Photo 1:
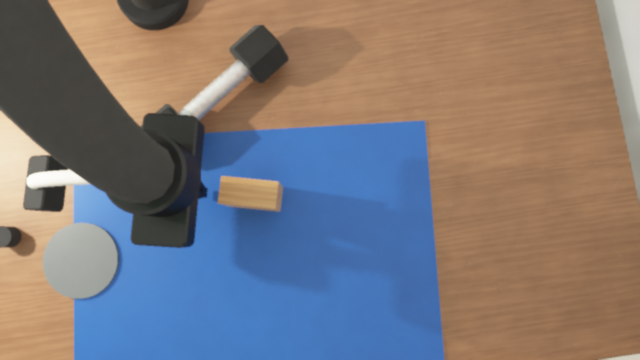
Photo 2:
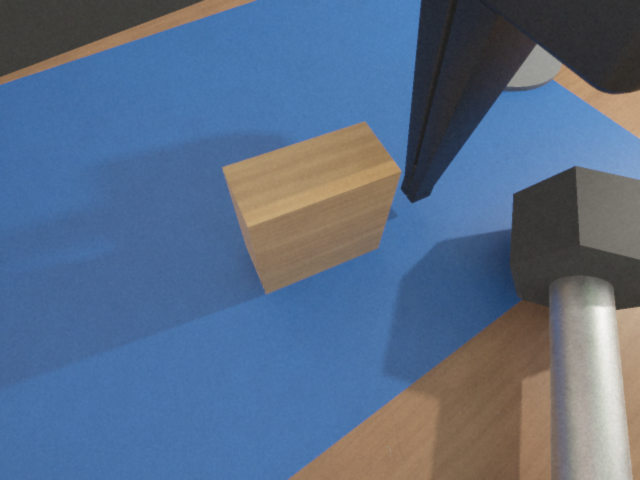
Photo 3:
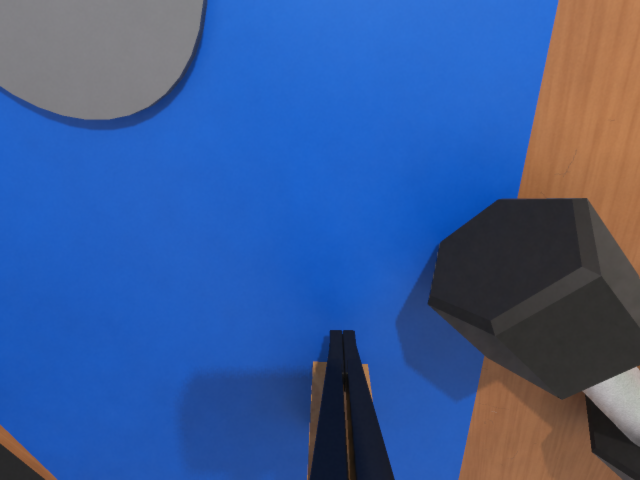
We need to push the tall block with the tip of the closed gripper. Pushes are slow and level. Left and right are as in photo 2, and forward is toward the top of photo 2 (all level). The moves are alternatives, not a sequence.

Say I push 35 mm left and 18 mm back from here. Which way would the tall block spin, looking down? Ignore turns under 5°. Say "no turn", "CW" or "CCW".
no turn

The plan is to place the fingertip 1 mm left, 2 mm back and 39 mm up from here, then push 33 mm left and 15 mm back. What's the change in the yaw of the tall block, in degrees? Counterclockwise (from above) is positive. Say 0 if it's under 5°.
0
